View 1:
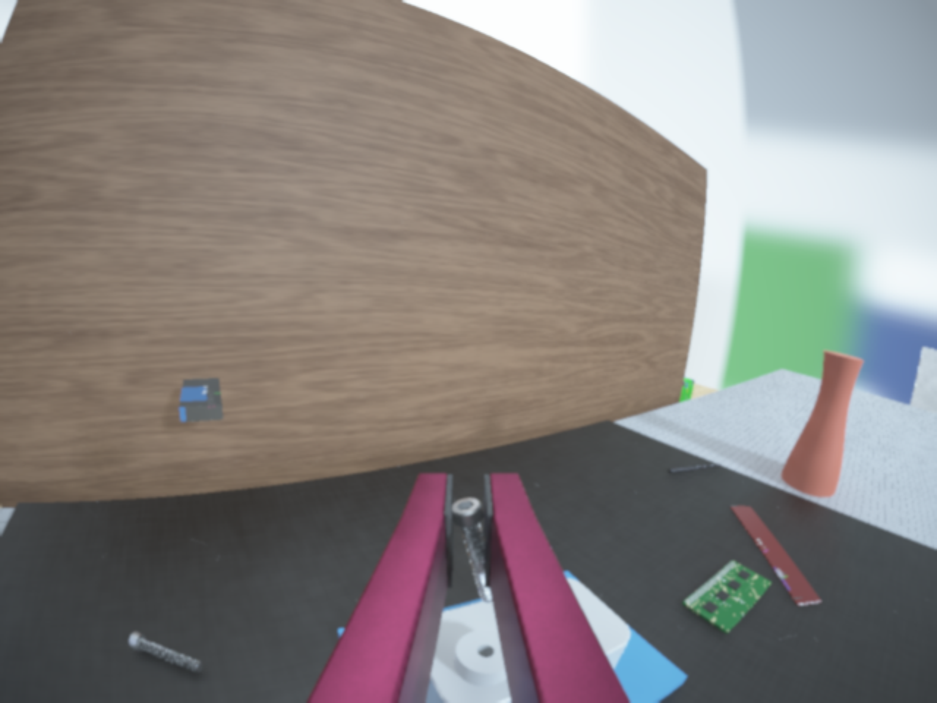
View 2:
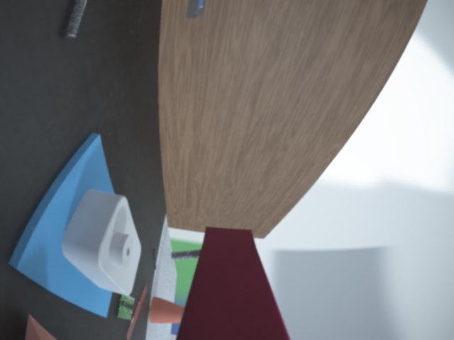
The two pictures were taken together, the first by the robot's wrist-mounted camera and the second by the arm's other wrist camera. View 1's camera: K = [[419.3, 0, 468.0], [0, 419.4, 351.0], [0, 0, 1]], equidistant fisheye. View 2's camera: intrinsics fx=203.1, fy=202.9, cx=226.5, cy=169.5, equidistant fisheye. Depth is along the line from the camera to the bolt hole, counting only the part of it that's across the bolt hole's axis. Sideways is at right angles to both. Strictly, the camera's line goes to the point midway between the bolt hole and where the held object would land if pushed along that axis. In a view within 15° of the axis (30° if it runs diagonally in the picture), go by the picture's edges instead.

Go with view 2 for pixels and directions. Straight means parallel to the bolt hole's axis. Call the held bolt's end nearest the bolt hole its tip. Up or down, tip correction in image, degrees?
Up 13°
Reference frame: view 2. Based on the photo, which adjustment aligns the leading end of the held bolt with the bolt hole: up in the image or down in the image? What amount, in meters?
Down, 0.002 m
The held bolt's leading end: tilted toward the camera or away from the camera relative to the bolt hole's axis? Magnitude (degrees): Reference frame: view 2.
Away, 12°
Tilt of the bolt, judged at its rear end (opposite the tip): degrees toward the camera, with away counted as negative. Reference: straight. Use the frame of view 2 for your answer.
12°
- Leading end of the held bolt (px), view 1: (489, 597)
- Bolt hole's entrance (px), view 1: (485, 651)
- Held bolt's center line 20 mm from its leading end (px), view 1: (475, 544)
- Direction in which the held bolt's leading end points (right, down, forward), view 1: [0.21, 0.96, 0.18]
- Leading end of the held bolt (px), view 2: (172, 256)
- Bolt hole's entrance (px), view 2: (128, 251)
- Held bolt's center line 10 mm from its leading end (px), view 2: (190, 254)
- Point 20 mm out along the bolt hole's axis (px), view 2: (163, 258)
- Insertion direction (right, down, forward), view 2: [-0.98, -0.15, -0.12]
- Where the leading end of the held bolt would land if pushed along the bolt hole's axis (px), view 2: (128, 247)
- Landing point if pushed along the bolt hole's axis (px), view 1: (479, 647)
